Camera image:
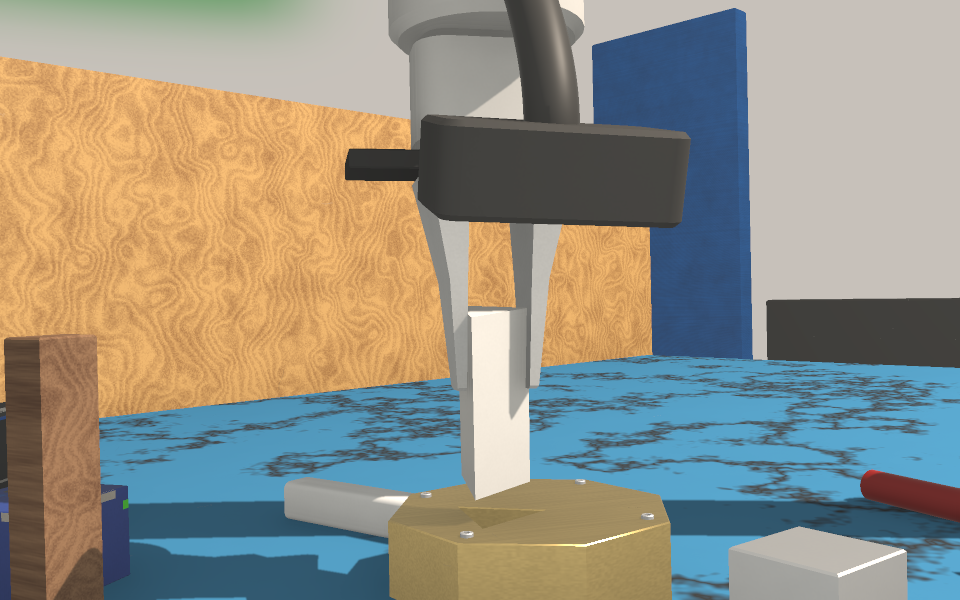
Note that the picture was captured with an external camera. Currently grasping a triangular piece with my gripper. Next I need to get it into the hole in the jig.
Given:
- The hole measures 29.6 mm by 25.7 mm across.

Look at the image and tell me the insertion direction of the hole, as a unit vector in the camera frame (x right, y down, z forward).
[0.02, 1.00, 0.01]

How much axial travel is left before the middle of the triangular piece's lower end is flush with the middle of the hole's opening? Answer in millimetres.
10 mm

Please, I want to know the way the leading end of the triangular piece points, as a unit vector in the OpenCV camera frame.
[0.02, 0.99, 0.15]

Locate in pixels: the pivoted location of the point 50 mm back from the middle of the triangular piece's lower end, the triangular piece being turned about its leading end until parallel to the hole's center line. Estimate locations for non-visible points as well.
(485, 332)

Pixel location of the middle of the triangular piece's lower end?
(488, 485)

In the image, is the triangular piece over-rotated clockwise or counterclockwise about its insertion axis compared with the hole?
clockwise

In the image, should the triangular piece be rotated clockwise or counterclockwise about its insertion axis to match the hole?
counterclockwise

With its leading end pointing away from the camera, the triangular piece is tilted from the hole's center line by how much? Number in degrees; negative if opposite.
8.1

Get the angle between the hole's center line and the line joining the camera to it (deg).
76.0°

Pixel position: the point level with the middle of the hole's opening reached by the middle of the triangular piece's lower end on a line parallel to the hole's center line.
(489, 515)

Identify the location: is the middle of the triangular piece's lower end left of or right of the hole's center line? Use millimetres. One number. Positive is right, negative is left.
-2

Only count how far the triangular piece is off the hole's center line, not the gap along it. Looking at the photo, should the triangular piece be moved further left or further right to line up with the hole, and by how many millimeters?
Further right, 2 mm

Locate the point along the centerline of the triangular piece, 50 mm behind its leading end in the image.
(486, 335)

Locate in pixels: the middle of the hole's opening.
(495, 514)

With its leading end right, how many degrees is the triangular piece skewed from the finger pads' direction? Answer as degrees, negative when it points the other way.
1.9

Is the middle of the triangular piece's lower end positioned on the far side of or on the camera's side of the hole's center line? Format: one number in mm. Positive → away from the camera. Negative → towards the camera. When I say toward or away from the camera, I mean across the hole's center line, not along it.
-1
